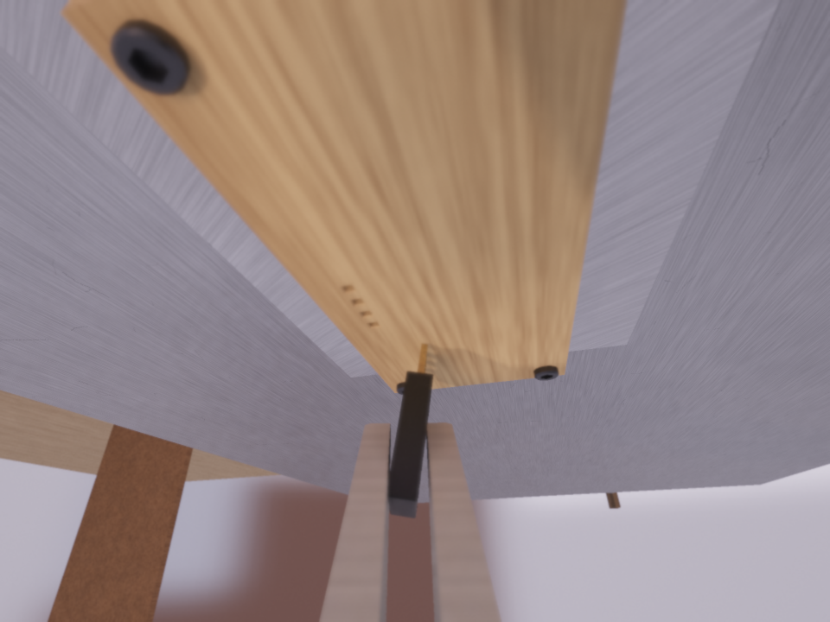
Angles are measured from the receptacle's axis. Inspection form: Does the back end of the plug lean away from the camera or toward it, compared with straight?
The back end leans 4° toward the camera.
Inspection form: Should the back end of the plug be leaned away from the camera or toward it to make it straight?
The back end should be leaned 4° away from the camera.
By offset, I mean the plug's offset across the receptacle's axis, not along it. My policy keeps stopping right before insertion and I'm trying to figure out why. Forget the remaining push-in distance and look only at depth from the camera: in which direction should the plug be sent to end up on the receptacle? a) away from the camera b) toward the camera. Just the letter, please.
b
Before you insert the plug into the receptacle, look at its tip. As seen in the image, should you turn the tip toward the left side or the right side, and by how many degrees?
The left side, 10 degrees
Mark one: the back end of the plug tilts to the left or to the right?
left
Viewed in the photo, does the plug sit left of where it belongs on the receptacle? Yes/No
No
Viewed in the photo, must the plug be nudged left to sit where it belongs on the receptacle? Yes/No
Yes
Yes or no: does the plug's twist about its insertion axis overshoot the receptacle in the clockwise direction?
Yes
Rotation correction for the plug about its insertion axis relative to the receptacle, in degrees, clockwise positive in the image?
-15
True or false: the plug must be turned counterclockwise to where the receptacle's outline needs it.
True
